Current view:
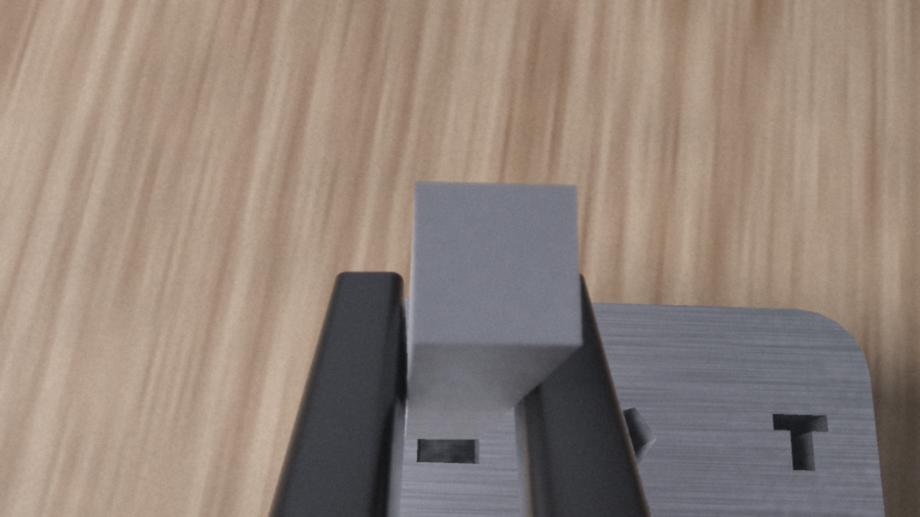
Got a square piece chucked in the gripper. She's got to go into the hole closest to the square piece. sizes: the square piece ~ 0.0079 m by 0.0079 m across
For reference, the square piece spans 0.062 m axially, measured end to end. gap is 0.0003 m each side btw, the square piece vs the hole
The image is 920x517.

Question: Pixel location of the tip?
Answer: [441, 402]
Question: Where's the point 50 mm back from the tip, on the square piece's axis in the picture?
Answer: [477, 311]
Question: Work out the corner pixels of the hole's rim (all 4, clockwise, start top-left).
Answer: [419, 399], [480, 401], [479, 463], [416, 462]
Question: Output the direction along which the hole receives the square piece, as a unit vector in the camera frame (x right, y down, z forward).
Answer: [-0.02, 0.30, 0.95]
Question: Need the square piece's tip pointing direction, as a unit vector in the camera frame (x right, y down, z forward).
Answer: [-0.06, 0.26, 0.96]
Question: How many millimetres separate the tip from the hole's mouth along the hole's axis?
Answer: Unclear from nearly end-on: about 15 to 29 mm. A side view would settle it.
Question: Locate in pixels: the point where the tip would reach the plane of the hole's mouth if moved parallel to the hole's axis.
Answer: [441, 431]
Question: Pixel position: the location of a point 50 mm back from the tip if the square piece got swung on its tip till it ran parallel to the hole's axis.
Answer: [443, 273]
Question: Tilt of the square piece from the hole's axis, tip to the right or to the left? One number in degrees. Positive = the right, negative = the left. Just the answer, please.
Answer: -2
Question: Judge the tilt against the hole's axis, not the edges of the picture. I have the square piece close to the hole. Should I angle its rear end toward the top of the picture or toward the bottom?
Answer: Top
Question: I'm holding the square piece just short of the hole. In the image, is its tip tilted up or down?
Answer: Up
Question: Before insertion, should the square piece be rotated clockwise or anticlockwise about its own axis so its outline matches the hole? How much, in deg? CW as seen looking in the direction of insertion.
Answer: Clockwise, 2°
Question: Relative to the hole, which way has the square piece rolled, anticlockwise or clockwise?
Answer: Anticlockwise
